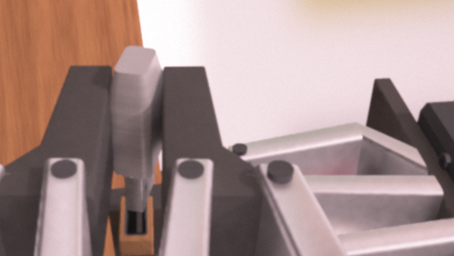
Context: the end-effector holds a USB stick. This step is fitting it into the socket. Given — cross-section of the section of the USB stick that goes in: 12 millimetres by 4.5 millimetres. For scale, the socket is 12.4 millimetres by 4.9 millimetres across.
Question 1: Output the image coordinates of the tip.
(140, 195)
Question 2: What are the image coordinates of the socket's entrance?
(136, 216)
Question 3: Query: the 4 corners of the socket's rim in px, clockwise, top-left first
(127, 200), (145, 199), (145, 234), (126, 234)
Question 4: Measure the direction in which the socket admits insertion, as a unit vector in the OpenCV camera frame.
[0.00, 0.79, 0.61]
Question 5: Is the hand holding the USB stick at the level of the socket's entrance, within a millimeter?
No
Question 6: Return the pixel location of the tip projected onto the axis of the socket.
(135, 193)
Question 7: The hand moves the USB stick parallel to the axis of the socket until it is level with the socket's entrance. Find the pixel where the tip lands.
(141, 218)
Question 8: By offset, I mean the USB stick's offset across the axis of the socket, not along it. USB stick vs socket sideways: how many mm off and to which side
1.3 mm, right
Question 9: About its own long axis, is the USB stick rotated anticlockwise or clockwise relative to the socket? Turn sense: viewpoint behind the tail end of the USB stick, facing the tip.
Clockwise
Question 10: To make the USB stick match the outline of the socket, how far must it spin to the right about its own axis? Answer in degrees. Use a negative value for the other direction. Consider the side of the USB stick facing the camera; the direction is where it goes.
14
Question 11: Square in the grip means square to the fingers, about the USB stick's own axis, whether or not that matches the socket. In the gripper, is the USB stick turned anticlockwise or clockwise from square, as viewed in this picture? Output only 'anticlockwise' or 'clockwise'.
clockwise
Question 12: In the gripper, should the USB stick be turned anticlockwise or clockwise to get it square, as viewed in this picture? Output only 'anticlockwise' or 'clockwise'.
anticlockwise
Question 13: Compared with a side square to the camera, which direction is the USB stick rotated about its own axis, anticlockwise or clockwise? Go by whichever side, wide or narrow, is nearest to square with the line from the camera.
Clockwise
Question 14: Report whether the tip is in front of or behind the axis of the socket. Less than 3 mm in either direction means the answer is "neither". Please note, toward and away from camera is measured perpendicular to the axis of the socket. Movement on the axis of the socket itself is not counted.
neither
